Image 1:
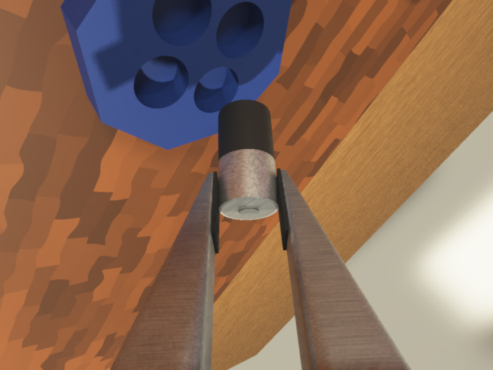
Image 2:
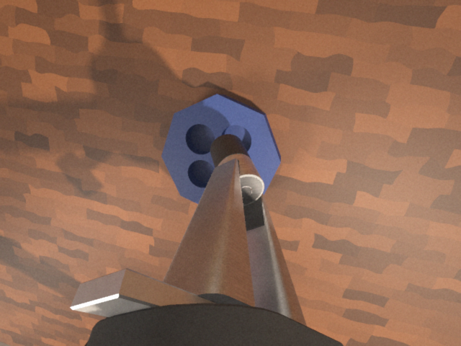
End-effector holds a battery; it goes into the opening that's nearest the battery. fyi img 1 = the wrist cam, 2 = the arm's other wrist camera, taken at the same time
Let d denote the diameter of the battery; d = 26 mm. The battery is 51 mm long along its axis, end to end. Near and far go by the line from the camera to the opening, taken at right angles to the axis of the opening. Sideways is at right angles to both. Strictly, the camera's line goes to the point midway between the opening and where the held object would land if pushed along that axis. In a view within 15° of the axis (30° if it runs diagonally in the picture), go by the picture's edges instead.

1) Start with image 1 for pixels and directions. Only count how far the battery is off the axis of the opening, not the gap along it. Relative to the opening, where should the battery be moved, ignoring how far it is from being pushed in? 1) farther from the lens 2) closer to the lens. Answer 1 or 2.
1
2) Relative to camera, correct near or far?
Far
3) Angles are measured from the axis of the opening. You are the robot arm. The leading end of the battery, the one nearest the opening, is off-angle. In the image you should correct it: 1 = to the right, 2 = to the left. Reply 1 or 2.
2
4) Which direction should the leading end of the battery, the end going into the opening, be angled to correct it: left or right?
left
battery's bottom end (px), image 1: (244, 116)
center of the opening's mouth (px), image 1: (216, 90)
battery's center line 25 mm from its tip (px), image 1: (246, 159)
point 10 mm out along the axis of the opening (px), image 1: (226, 100)
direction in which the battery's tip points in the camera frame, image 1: [-0.04, -0.89, 0.46]
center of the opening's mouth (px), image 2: (235, 141)
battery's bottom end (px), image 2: (226, 148)
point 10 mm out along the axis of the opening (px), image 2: (233, 143)
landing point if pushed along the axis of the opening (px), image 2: (233, 142)
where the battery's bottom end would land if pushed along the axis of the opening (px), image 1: (216, 87)
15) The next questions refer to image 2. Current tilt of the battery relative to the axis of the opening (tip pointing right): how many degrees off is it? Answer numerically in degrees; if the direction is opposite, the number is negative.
-24.3
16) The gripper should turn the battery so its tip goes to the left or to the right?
So the tip goes to the right.
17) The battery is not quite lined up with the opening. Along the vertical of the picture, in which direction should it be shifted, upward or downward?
Upward
